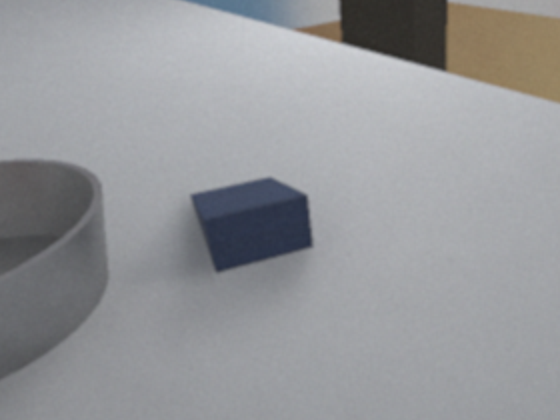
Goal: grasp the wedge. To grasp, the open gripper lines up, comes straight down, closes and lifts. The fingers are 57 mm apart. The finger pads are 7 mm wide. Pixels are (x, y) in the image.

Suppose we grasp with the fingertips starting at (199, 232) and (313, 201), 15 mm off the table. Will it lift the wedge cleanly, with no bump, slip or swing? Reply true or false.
true
